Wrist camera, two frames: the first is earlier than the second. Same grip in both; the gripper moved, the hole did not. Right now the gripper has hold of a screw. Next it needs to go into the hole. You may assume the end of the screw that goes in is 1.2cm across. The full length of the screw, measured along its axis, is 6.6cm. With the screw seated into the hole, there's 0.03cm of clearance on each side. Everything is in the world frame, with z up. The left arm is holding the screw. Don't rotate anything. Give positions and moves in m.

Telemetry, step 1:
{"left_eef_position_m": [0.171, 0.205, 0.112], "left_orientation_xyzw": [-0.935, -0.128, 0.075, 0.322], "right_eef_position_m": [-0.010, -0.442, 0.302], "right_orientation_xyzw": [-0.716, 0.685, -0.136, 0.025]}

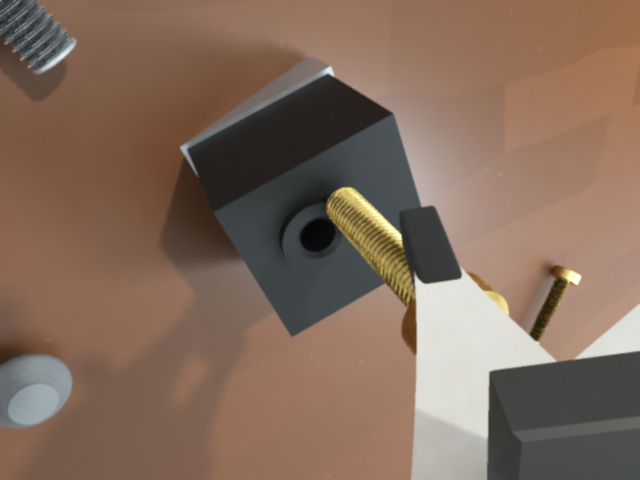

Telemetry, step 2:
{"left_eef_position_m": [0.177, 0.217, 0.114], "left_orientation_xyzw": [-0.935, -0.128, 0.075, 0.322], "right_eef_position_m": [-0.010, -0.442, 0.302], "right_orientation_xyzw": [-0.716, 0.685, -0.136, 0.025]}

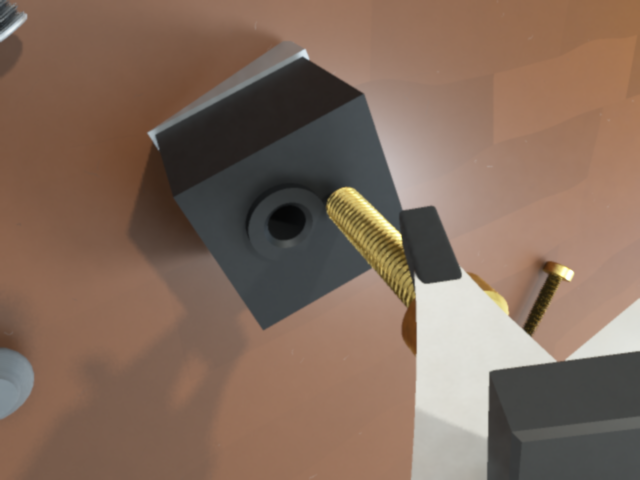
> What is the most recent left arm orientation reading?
[-0.935, -0.128, 0.075, 0.322]
